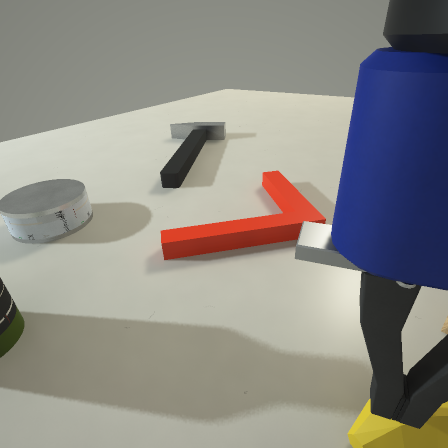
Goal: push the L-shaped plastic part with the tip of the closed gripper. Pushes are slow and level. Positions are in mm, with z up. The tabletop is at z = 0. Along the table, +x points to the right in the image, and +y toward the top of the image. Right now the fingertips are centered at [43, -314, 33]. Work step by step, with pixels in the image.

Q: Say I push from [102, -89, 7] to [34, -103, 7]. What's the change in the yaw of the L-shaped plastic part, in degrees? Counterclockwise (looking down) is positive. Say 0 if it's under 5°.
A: Center of mass: [262, 215]
Path: [344, 206] to [285, 215]
Looking along the push, its line passes 1 mm left of the center of mass.
That leaves almost no lever to turn it.
Answer: 0
